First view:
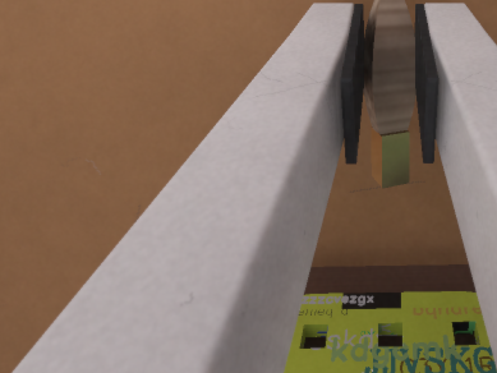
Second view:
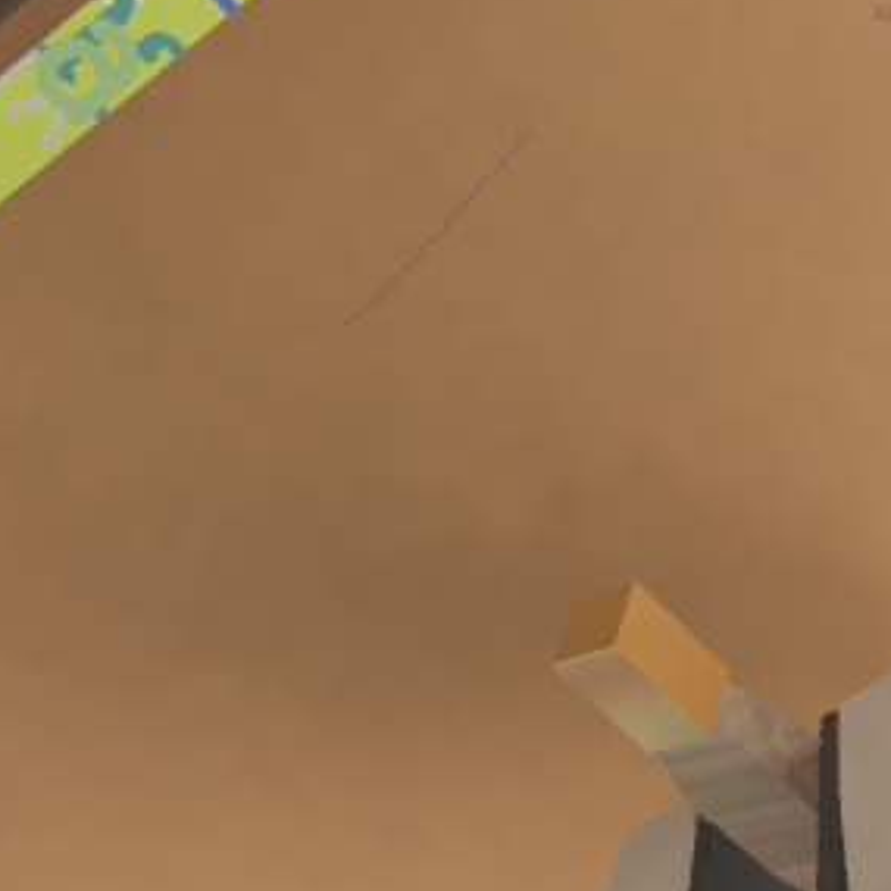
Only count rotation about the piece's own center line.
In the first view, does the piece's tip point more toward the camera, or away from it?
away

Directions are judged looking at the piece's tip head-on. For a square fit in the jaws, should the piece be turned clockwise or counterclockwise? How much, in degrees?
counterclockwise, 23 degrees

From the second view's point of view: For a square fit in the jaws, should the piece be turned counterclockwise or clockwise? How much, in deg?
counterclockwise, 23 degrees

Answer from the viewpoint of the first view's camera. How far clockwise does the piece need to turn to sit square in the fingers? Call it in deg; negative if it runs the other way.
23

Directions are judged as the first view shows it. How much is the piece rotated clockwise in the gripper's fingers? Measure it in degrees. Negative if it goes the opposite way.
-23

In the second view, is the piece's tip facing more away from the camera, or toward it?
toward
